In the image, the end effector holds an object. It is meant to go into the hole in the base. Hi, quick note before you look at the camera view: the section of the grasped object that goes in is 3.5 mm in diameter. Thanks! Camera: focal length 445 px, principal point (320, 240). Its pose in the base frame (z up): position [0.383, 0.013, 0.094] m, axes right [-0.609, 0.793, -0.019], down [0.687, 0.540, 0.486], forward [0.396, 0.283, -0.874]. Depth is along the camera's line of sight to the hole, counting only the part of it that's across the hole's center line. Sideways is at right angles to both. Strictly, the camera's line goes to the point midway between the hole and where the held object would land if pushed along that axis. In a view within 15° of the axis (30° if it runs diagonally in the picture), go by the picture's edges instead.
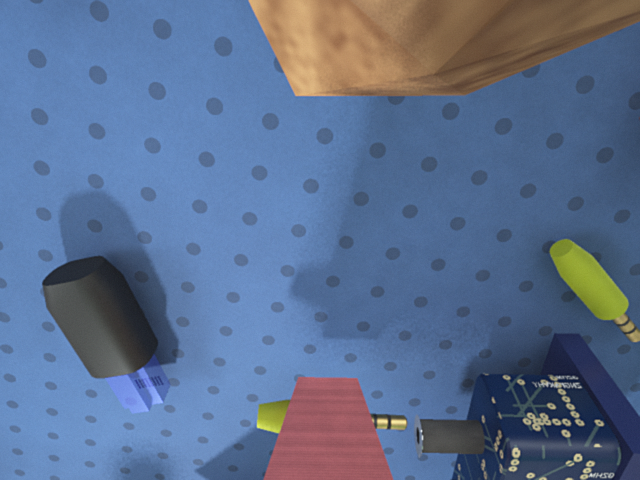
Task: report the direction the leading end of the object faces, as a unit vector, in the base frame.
[-0.52, 0.86, -0.05]
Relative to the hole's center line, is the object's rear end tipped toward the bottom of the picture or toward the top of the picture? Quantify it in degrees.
1.3° up
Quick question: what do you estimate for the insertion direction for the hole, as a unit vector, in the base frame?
[-0.60, 0.80, 0.00]
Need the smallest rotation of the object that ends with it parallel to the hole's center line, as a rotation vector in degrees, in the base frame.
[2, 2, 6]
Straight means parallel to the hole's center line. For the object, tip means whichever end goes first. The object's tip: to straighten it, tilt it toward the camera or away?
Toward, by 6.7°.
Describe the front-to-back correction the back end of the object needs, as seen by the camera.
Leaning away from the camera
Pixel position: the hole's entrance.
(418, 435)
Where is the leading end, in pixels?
(405, 422)
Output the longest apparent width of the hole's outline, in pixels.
17
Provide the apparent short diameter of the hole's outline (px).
3
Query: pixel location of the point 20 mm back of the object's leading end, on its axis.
(327, 418)
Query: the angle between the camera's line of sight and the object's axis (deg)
73.6
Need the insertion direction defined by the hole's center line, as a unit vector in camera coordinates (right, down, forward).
[1.00, 0.02, -0.01]
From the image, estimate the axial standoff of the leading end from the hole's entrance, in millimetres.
3
